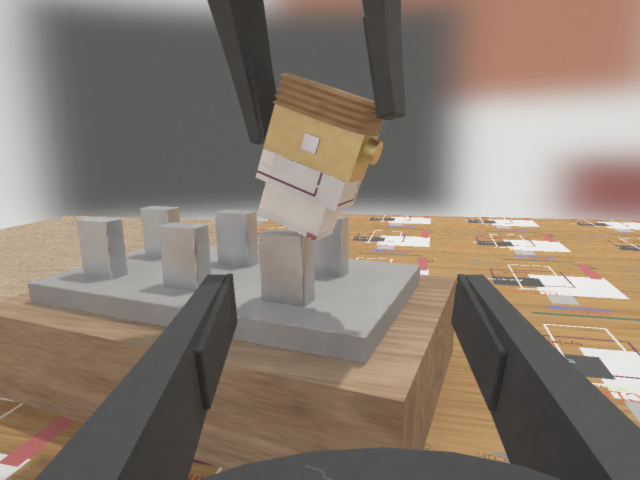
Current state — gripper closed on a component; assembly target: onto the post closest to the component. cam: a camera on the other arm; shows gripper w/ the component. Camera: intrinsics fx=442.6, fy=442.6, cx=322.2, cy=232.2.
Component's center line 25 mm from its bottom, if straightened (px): [293, 165]
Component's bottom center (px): [295, 224]
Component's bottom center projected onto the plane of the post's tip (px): [295, 235]
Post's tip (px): [285, 232]
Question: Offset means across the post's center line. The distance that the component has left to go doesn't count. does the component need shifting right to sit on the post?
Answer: no
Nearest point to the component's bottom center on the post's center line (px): [285, 221]
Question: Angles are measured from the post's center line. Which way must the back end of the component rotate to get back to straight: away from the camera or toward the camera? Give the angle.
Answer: Away from the camera, 9.4°
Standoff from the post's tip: 5 mm
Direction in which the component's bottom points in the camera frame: [-0.30, 0.90, 0.32]
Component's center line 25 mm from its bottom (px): [312, 169]
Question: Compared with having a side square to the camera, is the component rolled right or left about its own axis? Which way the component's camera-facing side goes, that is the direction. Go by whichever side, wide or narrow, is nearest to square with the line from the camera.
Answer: Left
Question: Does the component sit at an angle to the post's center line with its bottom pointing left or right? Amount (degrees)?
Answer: 17.8 deg left
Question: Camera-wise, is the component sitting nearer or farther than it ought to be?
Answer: nearer
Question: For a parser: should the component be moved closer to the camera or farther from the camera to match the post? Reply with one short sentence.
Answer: It should be moved farther from the camera.
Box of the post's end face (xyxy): [257, 228, 314, 236]
